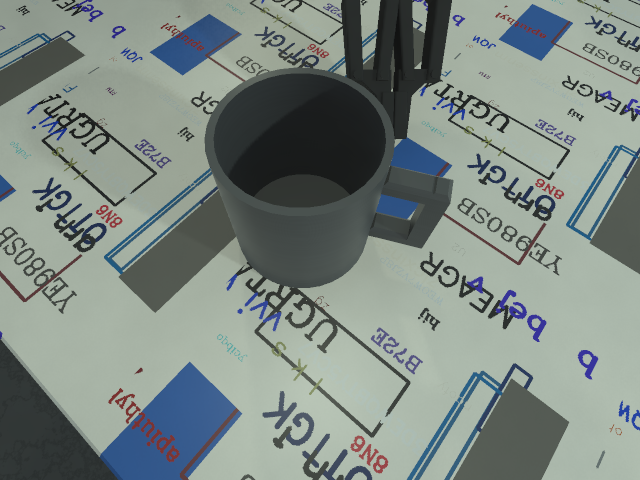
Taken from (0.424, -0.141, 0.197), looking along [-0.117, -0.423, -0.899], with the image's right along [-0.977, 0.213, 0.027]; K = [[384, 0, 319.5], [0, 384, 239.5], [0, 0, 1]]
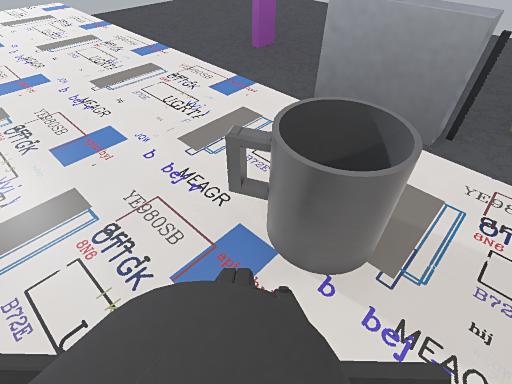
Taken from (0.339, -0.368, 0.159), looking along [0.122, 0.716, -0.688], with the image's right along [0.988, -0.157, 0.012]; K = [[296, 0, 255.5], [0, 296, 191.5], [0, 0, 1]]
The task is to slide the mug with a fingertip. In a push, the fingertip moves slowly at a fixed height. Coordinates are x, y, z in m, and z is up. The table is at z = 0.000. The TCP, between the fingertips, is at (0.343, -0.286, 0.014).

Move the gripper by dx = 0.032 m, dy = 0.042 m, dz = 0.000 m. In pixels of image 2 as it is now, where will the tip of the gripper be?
(278, 218)

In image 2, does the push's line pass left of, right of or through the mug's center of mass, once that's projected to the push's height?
Left of it

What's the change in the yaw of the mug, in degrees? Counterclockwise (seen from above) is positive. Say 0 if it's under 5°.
-13
